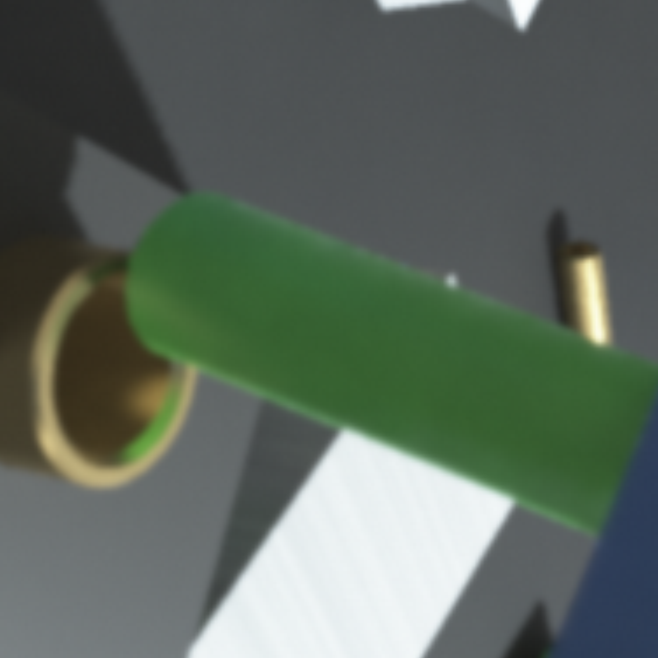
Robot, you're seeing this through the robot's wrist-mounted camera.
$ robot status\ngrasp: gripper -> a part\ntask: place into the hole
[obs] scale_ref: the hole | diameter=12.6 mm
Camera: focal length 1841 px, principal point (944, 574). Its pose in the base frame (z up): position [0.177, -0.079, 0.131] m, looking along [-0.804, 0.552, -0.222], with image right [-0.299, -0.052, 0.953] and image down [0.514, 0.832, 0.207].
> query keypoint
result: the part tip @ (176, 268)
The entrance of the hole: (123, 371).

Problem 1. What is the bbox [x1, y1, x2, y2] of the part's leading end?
[126, 204, 224, 330]
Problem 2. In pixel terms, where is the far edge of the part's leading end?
(219, 279)
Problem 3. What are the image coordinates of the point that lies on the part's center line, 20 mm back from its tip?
(404, 359)
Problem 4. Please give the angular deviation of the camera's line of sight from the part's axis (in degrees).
51
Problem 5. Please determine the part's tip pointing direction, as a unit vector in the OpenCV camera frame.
[-0.89, -0.36, 0.26]
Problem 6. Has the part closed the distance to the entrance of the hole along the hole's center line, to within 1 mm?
yes
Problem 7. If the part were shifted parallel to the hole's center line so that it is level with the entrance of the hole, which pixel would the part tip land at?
(165, 265)
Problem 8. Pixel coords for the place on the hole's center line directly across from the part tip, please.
(134, 373)
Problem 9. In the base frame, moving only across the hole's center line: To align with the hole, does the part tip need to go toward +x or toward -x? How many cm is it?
0.63 cm +x
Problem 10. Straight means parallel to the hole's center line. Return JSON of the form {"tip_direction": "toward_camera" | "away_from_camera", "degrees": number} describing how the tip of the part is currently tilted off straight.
{"tip_direction": "away_from_camera", "degrees": 3}
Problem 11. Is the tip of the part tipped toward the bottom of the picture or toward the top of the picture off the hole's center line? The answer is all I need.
up
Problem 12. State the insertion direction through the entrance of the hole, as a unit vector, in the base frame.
[0.00, 0.00, -1.00]
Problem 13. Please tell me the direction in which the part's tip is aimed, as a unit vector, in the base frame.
[-0.13, -0.11, -0.99]
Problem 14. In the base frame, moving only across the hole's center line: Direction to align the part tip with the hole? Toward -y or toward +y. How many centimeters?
0.55 cm +y
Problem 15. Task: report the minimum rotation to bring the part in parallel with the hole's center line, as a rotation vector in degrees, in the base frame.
[6, -8, 0]
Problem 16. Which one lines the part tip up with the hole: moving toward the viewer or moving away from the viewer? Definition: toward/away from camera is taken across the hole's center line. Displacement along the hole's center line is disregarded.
toward
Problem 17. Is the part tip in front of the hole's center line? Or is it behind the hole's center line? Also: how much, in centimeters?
0.25 cm behind
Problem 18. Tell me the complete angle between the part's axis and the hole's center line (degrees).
10
